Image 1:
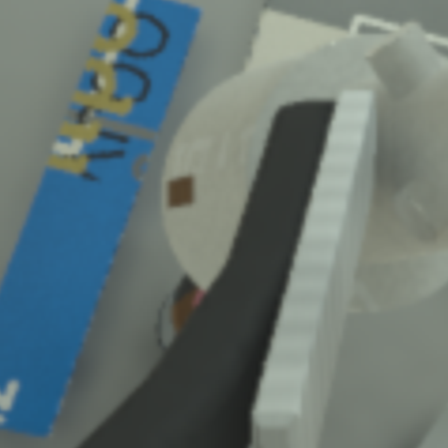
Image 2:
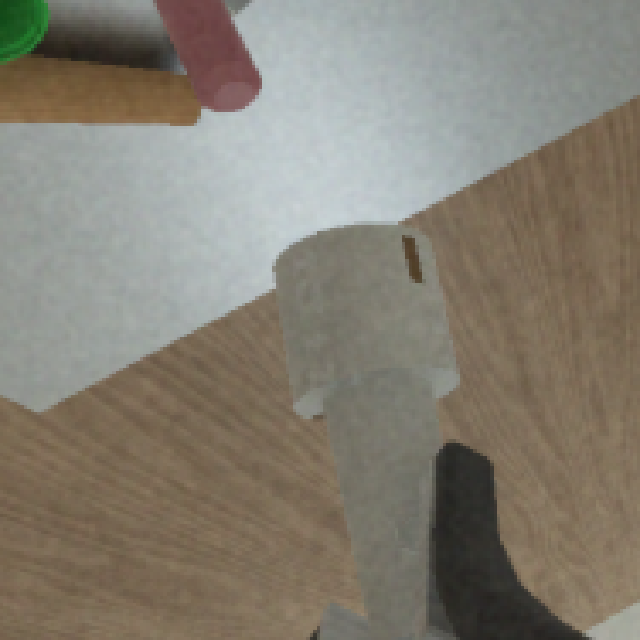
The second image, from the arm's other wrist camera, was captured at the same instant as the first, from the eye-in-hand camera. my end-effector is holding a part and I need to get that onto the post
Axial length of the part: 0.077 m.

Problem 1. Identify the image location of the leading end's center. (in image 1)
(282, 187)

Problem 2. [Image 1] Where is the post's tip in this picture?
(274, 273)

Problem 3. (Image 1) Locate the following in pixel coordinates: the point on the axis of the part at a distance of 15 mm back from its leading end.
(353, 174)

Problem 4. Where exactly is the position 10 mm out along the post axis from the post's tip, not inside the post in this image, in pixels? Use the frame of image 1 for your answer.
(283, 266)

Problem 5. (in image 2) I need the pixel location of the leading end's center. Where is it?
(353, 258)

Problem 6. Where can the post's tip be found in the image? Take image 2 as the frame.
(234, 97)

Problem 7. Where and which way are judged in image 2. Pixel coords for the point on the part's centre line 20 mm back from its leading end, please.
(378, 396)

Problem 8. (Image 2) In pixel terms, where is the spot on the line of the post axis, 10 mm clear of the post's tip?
(256, 145)

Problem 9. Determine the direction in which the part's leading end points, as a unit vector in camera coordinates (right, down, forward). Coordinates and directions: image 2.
[-0.22, -0.93, 0.30]

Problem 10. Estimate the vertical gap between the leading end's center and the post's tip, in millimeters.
32.4

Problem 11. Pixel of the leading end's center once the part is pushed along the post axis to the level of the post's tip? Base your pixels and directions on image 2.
(272, 95)

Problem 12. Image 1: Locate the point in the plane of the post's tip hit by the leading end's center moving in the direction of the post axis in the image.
(252, 221)

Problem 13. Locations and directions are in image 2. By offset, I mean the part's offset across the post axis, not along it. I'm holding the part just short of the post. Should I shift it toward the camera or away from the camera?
I should shift it toward the camera.

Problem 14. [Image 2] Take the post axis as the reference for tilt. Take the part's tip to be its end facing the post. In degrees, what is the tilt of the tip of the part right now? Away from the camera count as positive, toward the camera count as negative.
-8°

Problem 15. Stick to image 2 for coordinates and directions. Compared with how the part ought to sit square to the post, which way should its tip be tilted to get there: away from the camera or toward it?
Away from the camera

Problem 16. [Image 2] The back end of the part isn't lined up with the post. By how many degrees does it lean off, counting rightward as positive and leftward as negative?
-15°

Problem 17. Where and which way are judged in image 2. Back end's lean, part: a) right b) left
b
